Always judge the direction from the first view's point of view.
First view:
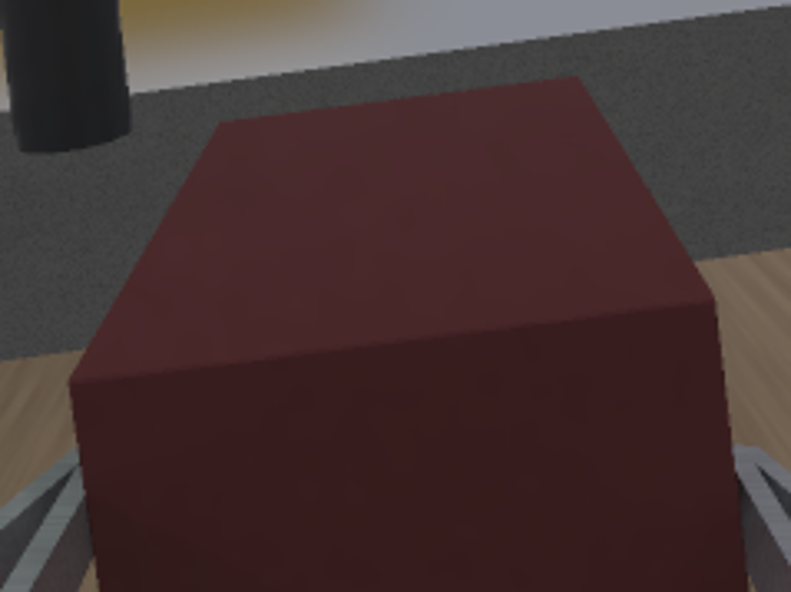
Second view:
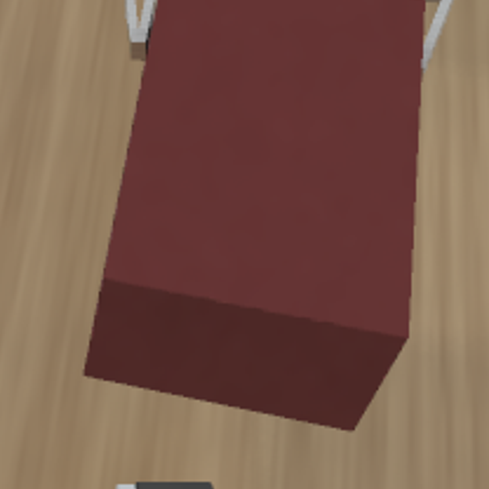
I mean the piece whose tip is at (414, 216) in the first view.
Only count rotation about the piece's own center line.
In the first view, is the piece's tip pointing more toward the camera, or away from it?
away
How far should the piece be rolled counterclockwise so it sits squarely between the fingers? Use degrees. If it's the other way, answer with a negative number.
-7.3
